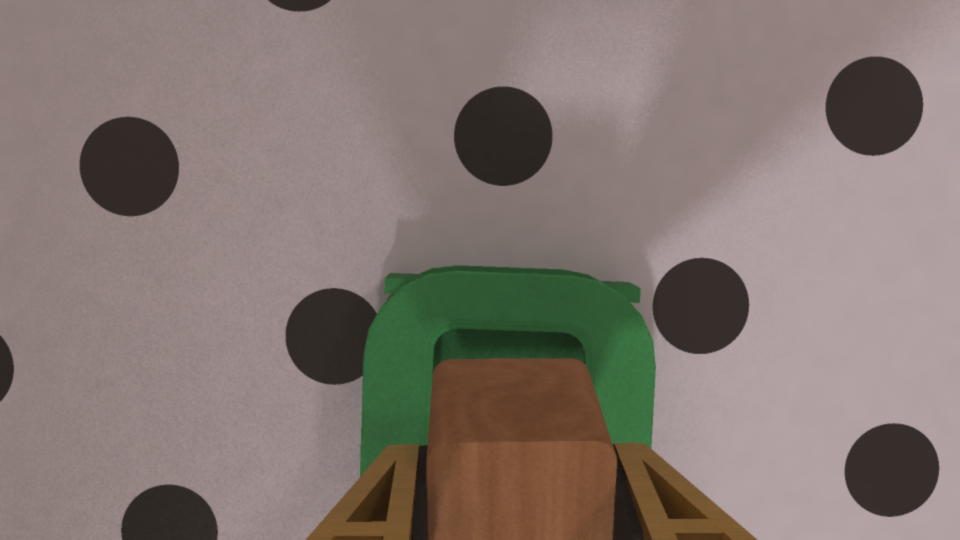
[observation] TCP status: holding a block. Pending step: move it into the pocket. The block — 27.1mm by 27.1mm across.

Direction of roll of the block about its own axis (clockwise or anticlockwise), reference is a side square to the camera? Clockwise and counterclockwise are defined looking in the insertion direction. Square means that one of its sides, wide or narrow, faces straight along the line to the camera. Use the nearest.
clockwise

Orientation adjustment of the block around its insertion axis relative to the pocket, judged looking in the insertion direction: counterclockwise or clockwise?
clockwise

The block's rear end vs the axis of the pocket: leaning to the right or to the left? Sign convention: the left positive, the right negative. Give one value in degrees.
-0.3

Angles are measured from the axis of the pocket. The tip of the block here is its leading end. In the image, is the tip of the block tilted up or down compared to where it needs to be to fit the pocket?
up

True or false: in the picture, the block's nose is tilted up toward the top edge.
True

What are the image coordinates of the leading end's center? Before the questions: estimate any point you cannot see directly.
(510, 429)

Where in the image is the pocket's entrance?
(507, 406)

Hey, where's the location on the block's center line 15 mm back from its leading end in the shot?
(515, 473)

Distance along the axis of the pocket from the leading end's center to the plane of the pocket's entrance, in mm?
Can't tell exactly when looking along the axis: probably 9 to 28 mm. A look from the side would help.

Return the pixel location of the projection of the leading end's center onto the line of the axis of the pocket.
(512, 429)

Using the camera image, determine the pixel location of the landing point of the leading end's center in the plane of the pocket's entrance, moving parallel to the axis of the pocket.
(505, 406)

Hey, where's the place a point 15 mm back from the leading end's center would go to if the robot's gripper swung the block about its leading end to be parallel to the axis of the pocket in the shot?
(514, 452)

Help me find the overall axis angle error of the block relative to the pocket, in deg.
13.4
